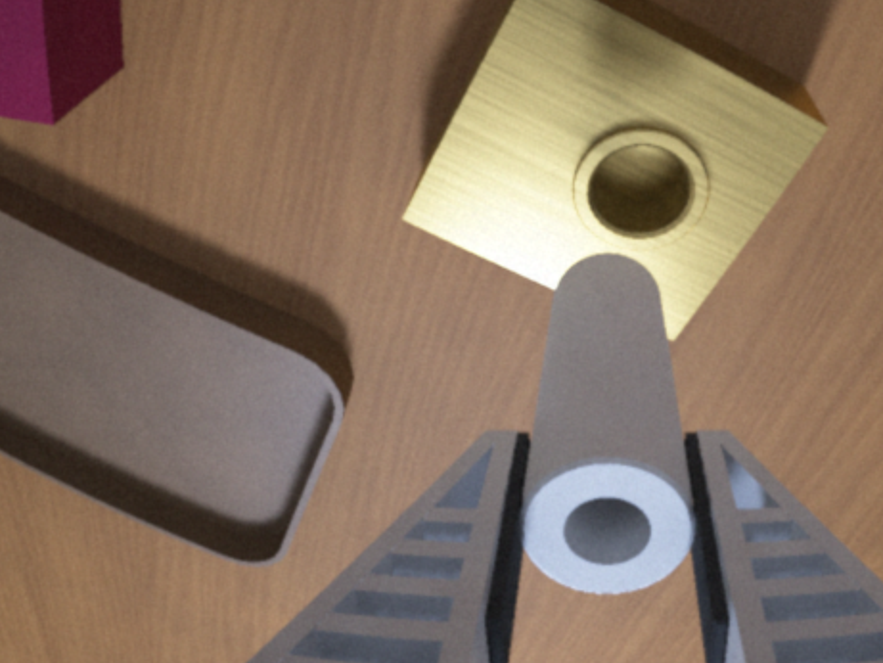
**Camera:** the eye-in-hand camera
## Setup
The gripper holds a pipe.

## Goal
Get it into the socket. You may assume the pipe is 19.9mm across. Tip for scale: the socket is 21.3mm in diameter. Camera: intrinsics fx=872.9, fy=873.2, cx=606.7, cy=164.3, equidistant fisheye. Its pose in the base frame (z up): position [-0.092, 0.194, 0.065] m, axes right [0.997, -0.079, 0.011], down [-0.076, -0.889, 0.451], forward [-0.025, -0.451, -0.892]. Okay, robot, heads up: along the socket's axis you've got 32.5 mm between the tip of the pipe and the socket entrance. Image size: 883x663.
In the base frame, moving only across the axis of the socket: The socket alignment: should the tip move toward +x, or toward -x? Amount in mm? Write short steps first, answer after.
Move to the right ≈ 7.9 mm, along [1.00, -0.02, 0.00]
Move further from the camera ≈ -4.8 mm, along [-0.02, -1.00, 0.00]
x: 7.9 × 1.0 + -4.8 × -0.02 = 8.0 mm
So: +x, 8.0 mm
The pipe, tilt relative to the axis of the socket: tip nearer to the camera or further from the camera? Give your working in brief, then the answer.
If it were straight, the pipe would be seen about 36° from end-on
It's seen about 22° from end-on
Its back end leans 36 - 22 = 14° nearer to the camera, so its tip points further from the camera
So: further
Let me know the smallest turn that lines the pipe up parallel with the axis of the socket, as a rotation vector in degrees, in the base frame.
[13, 0, 0]
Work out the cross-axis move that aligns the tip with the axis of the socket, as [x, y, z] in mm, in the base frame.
[8.0, 4.6, 0.0]
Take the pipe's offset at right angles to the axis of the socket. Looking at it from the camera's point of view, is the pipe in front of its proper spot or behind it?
behind
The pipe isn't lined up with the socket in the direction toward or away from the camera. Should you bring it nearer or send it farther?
Nearer
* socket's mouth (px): (641, 192)
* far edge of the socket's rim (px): (643, 235)
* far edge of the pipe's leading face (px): (610, 351)
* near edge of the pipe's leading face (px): (603, 252)
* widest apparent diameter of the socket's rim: 100 px
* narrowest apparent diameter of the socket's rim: 87 px
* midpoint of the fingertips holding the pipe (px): (607, 460)
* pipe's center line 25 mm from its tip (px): (607, 363)
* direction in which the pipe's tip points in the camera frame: [0.00, -0.23, 0.97]
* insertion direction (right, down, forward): [-0.01, -0.45, 0.89]
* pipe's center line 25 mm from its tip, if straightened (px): (609, 394)
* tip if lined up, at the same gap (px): (649, 279)
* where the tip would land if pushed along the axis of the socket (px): (605, 214)
